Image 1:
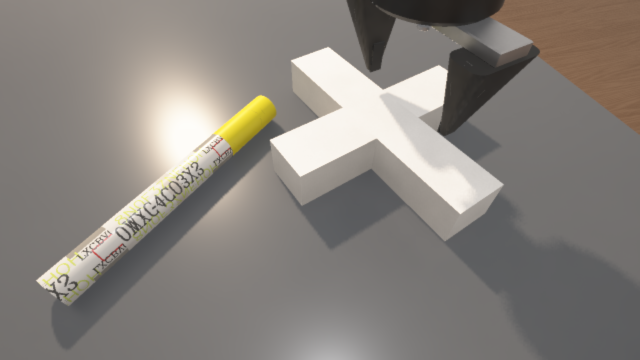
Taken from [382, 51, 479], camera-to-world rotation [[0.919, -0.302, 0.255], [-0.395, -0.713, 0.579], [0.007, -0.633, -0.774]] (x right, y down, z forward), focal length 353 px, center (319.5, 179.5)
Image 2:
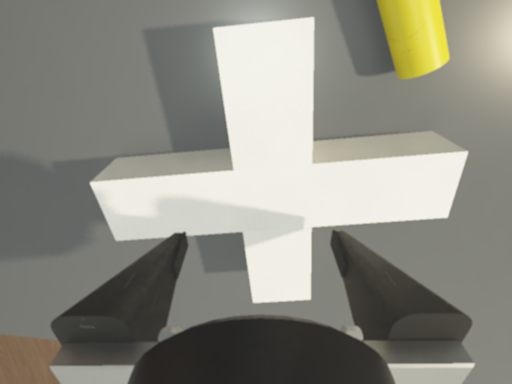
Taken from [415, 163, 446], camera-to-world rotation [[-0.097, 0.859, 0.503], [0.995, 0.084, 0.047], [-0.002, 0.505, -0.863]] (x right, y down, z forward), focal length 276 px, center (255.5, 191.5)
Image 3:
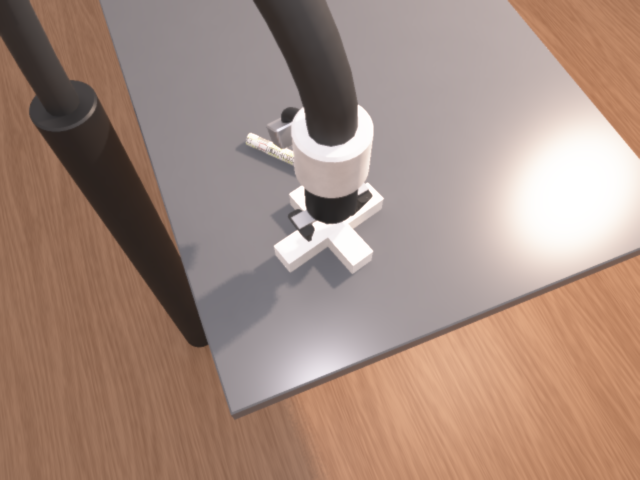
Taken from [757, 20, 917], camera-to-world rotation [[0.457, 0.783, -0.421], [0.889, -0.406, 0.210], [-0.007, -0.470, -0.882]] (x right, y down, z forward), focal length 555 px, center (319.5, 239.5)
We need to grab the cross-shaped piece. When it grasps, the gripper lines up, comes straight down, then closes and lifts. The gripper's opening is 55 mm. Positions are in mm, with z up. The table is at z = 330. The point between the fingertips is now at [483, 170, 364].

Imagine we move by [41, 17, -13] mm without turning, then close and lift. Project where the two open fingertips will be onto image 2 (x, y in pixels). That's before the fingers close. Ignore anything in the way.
[229, 287] and [338, 287]

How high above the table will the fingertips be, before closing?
21 mm

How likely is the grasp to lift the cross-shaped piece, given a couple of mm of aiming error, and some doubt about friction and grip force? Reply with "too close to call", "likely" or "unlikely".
too close to call

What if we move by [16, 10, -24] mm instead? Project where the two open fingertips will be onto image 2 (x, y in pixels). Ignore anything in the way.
[219, 233] and [331, 231]
